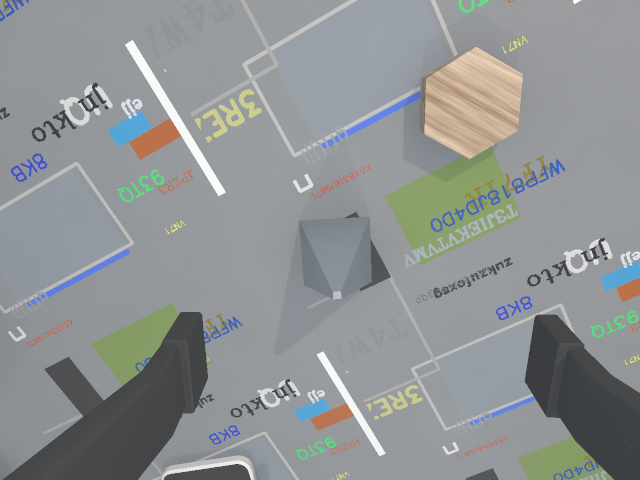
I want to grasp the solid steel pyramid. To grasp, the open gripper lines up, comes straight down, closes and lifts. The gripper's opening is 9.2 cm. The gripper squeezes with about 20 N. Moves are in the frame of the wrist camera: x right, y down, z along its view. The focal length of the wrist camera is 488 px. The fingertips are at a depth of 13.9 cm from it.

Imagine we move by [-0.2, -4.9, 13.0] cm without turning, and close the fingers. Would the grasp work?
No
